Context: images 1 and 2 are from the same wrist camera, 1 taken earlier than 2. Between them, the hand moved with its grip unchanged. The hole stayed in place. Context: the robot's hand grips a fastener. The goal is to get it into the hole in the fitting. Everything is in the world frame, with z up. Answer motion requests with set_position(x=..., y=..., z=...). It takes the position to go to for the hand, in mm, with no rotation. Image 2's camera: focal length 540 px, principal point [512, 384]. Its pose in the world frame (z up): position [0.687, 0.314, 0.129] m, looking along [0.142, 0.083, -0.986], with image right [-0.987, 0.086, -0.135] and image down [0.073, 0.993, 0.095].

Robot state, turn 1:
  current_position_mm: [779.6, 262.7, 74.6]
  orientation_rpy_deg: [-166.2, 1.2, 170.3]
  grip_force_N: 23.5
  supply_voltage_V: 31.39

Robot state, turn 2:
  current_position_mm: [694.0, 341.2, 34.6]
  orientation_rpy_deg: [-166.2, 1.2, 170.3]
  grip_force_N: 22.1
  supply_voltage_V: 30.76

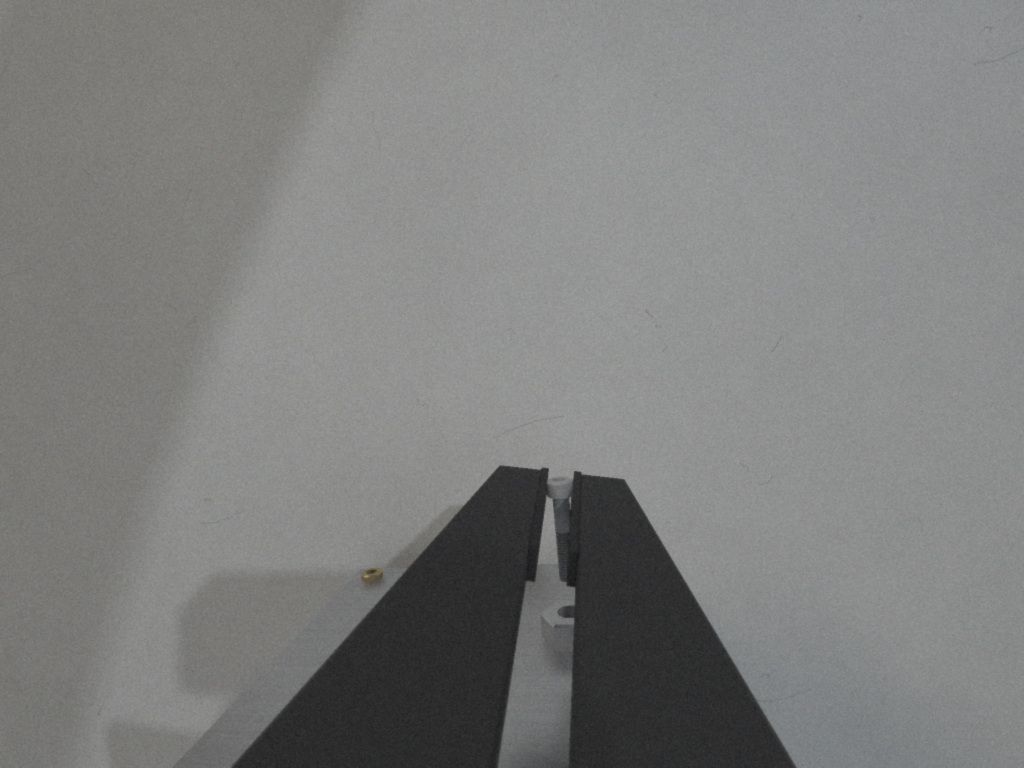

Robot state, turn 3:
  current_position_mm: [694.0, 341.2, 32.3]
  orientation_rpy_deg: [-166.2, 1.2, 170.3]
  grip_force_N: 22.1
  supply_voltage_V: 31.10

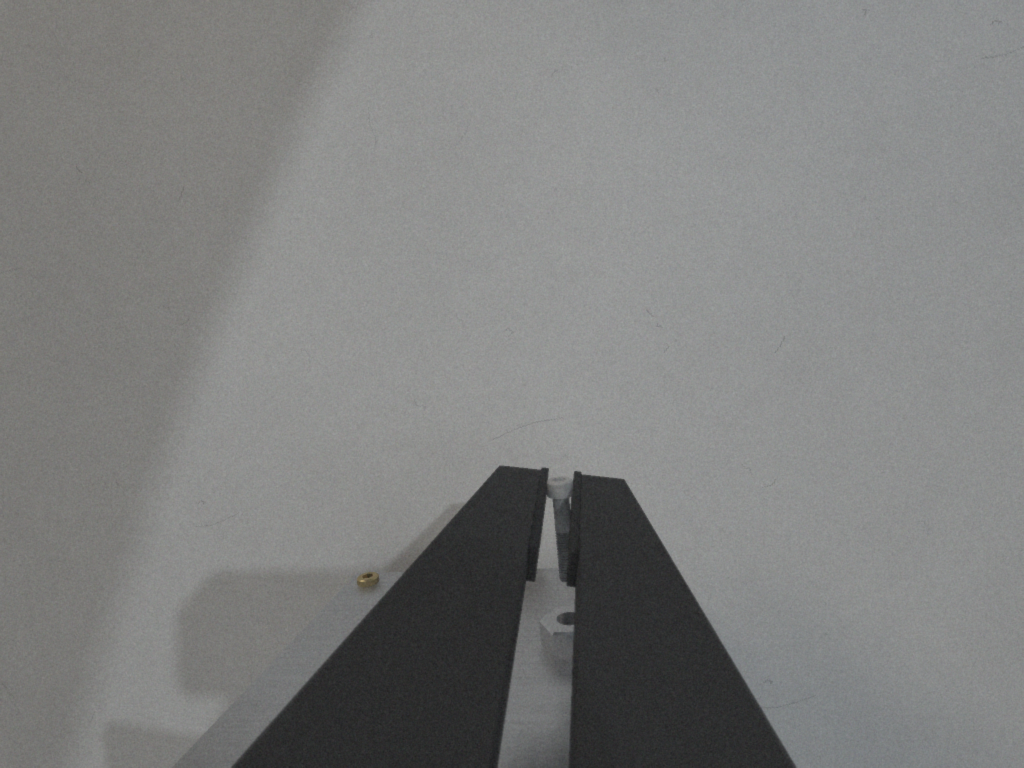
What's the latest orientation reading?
[-166.2, 1.2, 170.3]
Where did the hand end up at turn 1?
[779.6, 262.7, 74.6]
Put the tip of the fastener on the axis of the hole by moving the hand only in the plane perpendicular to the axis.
set_position(x=694.3, y=341.2, z=32.8)
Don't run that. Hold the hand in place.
set_position(x=694.0, y=341.2, z=32.3)
